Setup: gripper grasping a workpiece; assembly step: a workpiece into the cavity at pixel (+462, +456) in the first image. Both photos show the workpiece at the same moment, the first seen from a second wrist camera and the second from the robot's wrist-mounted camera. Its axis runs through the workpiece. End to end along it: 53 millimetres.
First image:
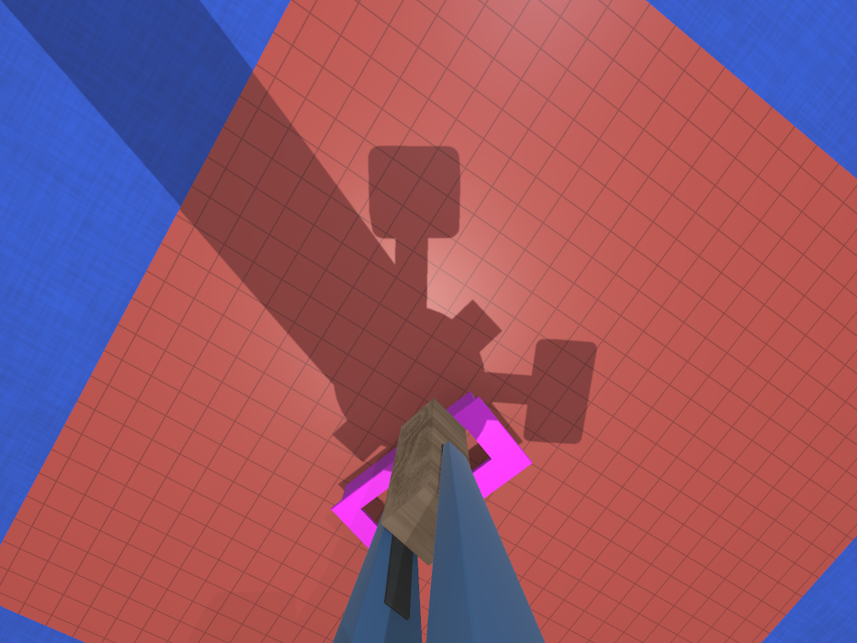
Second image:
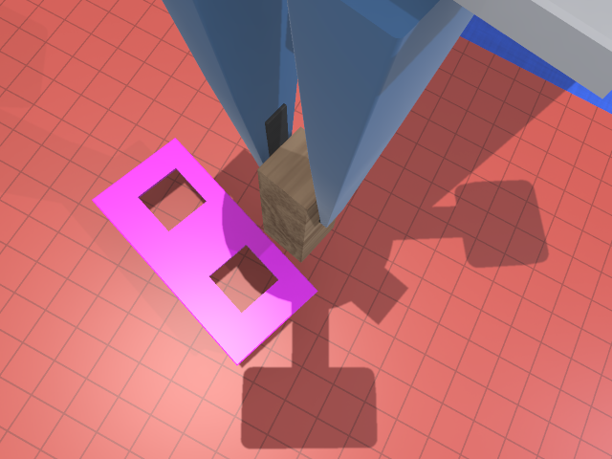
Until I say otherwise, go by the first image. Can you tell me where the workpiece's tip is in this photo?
[433, 427]
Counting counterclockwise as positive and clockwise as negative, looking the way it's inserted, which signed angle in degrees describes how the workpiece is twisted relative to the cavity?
6°
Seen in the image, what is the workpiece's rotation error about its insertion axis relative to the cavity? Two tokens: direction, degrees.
anticlockwise 6
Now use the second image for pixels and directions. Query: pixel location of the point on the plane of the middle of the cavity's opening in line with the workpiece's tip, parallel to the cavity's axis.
[295, 239]
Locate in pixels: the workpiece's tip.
[298, 229]
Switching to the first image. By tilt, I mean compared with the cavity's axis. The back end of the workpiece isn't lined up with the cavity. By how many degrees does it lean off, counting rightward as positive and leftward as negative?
-5°
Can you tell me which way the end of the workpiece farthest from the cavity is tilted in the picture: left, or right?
Left
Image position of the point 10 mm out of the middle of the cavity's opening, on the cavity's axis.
[465, 468]
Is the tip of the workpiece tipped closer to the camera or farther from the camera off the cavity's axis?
Closer
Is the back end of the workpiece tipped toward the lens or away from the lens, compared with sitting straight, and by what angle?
Away from the lens, 2°
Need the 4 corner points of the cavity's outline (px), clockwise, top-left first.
[433, 454], [466, 429], [491, 459], [459, 483]
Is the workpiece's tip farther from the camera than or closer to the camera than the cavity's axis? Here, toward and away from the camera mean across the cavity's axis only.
Closer
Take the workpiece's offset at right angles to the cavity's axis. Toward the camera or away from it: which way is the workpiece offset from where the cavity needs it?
Toward
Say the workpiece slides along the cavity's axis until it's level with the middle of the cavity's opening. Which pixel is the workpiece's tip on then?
[431, 413]
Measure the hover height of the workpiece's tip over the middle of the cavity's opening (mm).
14.4
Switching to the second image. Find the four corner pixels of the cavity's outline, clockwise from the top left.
[208, 276], [246, 244], [278, 279], [241, 313]
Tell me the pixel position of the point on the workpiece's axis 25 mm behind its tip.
[300, 204]
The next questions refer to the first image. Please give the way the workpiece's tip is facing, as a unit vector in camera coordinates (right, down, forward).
[0.03, -0.22, 0.98]
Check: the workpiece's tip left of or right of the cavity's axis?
Left
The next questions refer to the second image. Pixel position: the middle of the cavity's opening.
[243, 278]
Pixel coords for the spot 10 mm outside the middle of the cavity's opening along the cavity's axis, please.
[243, 273]
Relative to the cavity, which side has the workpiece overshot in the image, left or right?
Right
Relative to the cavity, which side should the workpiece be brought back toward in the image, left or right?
Left
